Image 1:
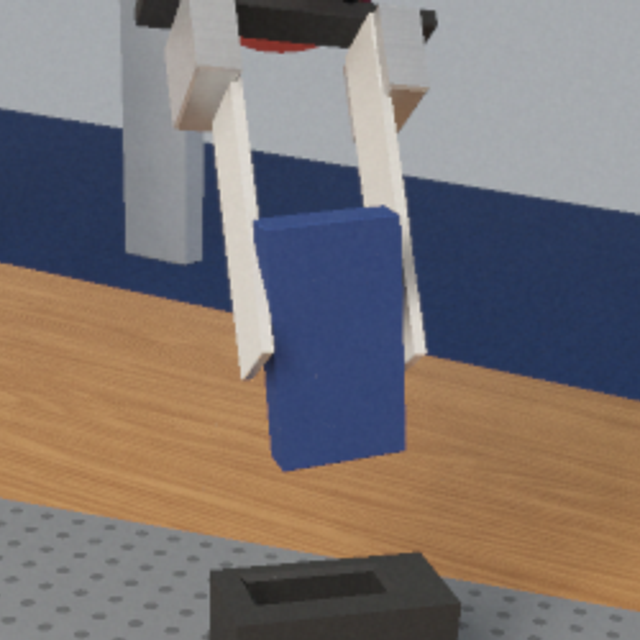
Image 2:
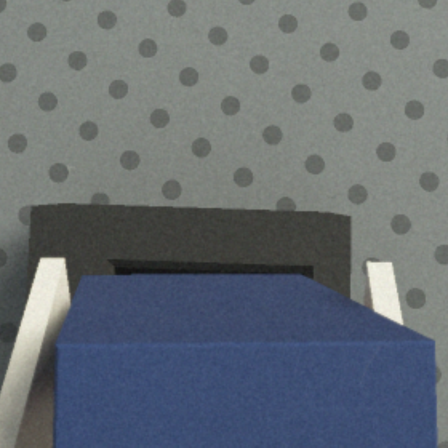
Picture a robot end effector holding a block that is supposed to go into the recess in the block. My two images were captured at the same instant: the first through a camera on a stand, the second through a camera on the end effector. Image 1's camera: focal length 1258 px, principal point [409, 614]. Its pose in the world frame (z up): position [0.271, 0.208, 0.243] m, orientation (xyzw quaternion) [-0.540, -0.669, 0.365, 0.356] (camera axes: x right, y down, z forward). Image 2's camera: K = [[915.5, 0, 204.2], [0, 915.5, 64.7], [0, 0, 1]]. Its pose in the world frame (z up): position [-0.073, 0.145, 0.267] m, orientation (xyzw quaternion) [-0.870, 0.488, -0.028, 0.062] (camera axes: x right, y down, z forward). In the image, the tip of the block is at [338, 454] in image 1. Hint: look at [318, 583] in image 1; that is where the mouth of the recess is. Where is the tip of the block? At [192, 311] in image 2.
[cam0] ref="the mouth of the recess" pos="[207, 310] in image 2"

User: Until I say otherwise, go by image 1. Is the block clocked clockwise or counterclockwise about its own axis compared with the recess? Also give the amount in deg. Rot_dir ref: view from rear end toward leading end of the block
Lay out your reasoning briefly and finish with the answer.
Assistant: Across its leading end, its midline runs from [277, 465] to [398, 444]
Matched to the recess, that would run from [276, 464] to [399, 444]
So it's rolled about 1° counterclockwise
=> 1 degree counterclockwise
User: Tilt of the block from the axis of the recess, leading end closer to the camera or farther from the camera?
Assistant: farther
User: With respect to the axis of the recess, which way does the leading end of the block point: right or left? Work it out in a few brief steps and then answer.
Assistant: Leading end at [338, 454]
50 mm back along its center line: [330, 297]
If it were straight, that would be at [348, 296]
The difference has a component of 17.2 px left
At about 3.4 px/mm, that's 17.2 / 3.4 = 5.1 mm
Its rear end leans asin(5.1 / 50) = 6° that way, so its leading end points right
=> right
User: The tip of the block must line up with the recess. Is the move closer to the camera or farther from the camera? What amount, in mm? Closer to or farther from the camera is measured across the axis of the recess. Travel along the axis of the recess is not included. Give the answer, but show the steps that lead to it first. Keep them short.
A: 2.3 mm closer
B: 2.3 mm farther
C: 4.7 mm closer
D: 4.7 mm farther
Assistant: Leading end at [338, 454], recess at [318, 583]
Gap along the axis ≈ 48.6 mm
Pushed straight in, it lands at [330, 590]
Its miss has a component of 6.5 px closer to the camera
Scale that way ≈ 1.39 px/mm
Offset = 6.5 / 1.39 = 4.7 mm
=> D
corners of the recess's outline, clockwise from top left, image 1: [246, 577], [373, 565], [390, 589], [259, 602]
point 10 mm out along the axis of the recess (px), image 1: [319, 556]
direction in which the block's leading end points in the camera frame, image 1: [0.02, 0.86, 0.51]
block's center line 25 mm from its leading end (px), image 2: [205, 333]
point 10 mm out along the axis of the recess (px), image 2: [207, 315]
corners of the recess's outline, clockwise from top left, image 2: [113, 267], [304, 274], [303, 353], [110, 346]
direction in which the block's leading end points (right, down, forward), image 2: [-0.09, 0.13, 0.99]
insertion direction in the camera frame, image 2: [0.01, 0.14, 0.99]
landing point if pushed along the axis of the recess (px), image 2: [197, 284]
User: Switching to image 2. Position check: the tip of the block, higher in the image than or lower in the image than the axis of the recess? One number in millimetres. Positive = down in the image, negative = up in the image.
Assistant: -5.9
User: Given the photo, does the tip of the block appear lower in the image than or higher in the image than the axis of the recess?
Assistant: higher
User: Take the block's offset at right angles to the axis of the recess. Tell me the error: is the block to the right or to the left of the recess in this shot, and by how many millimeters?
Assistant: To the left, 2.4 millimeters
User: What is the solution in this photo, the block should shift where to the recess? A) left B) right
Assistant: B
